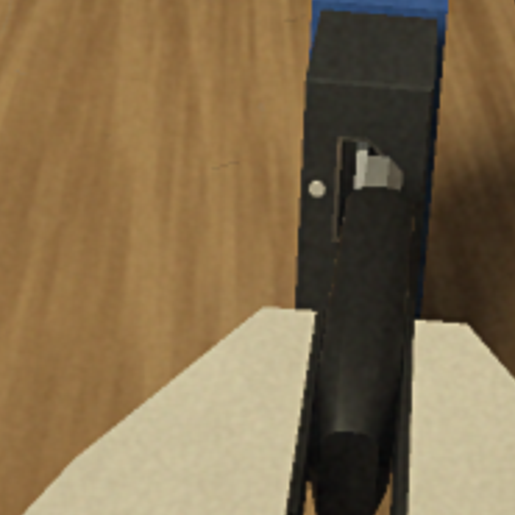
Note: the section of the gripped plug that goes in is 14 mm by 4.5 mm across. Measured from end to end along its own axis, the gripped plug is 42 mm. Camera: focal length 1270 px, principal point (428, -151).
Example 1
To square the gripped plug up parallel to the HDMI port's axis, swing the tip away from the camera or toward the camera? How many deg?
away, 2°
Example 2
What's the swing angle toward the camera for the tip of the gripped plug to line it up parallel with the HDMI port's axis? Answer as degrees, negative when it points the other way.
-2
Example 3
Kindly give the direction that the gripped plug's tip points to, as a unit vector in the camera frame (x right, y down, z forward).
[0.04, -0.37, 0.93]
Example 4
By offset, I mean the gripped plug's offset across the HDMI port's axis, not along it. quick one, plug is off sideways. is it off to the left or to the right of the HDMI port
to the right
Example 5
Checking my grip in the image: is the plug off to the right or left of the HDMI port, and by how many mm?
Right, 3.0 mm
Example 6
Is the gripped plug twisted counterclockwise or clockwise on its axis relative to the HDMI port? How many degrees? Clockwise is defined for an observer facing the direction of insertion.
clockwise, 1°
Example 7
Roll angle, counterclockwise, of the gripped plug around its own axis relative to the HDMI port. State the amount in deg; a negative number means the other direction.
-1
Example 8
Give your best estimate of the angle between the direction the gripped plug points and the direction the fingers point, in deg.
4°
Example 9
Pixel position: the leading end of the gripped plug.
(381, 202)
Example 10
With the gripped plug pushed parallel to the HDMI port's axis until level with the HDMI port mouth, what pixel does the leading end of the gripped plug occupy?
(383, 185)
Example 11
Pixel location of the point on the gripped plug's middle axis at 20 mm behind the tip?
(367, 315)
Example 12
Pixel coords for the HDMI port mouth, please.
(359, 191)
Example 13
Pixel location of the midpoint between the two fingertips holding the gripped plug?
(361, 362)
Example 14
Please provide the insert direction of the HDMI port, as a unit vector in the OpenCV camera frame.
[0.03, -0.34, 0.94]
